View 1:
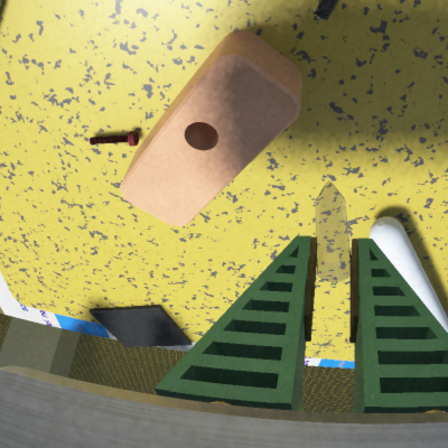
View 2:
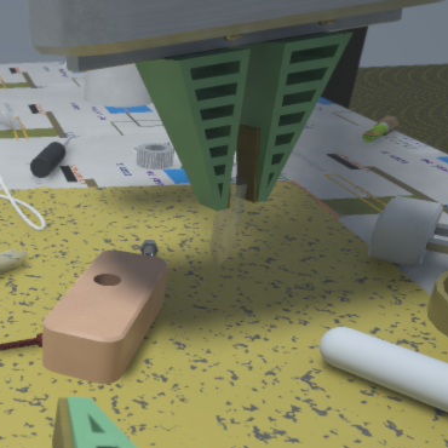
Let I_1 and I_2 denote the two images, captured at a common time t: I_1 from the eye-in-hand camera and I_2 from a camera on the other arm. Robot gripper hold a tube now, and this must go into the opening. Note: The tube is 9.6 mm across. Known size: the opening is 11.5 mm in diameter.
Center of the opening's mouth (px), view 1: (201,136)
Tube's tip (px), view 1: (329,184)
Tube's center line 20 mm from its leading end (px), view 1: (332,230)
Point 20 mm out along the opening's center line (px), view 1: (188,177)
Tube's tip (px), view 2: (218,264)
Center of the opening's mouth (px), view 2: (107,279)
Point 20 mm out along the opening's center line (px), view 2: (110,234)
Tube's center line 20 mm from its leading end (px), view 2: (227,218)
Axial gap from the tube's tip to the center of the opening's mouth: 7.2 mm
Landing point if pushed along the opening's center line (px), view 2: (215,280)
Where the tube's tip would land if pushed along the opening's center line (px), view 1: (328,169)
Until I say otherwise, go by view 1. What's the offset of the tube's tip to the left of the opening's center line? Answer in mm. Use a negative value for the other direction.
-43.2
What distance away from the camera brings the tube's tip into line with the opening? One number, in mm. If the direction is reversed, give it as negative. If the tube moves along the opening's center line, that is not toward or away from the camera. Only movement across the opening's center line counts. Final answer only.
-7.4
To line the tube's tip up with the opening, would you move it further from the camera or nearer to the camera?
Nearer
